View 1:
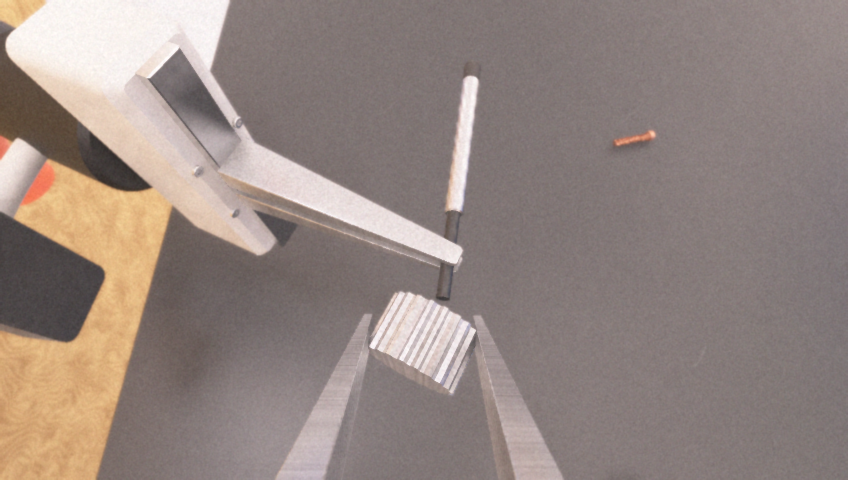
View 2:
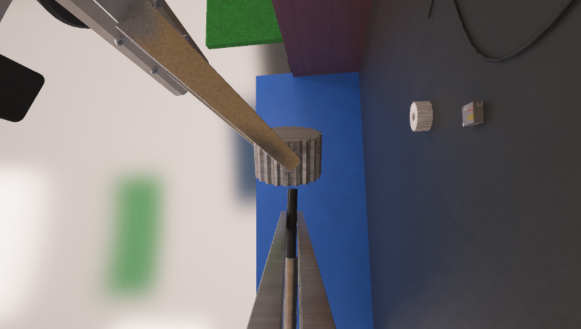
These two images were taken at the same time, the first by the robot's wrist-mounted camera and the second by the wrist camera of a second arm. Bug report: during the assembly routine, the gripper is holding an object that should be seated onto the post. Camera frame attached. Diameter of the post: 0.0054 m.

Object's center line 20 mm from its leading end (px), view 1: (410, 366)
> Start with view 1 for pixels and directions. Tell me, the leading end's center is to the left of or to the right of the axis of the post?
Left
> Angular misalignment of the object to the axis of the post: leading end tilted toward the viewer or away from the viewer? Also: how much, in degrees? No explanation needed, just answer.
Away, 1 degree
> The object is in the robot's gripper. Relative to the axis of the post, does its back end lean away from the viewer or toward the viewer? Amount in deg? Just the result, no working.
Toward, 1 degree
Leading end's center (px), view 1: (435, 316)
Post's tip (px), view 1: (442, 298)
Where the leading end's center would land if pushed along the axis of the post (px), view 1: (438, 296)
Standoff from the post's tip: 8 mm
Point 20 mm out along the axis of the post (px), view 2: (293, 151)
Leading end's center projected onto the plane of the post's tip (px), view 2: (287, 188)
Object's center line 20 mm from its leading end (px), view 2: (287, 137)
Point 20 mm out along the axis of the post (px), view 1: (436, 351)
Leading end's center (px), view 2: (288, 173)
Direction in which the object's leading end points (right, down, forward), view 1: [0.46, -0.81, 0.37]
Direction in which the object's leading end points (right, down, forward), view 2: [0.01, 0.94, 0.34]
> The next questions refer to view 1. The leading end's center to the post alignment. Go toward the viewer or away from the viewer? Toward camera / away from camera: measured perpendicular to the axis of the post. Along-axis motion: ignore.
Away
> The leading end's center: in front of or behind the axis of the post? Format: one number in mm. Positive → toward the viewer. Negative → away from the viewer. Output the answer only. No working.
2
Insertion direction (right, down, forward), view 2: [-0.03, 1.00, 0.01]
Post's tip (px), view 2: (292, 188)
